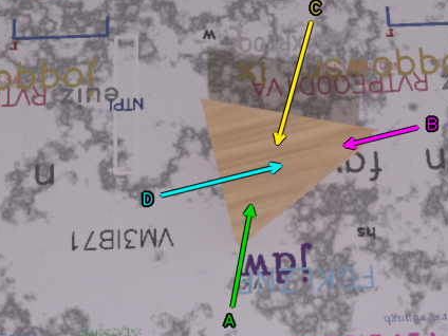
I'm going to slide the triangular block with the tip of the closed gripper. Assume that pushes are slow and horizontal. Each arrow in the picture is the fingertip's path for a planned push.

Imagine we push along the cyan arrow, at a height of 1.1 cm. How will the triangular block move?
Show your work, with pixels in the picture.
The push goes from (162, 195) to (279, 166).
In the picture, it goes mostly right.
The center of mass is at (270, 165).
The push's line passes through the center of mass.
Pushing right, through the center of mass, slides it with almost no turn.
Answer: It slides along with almost no turn.
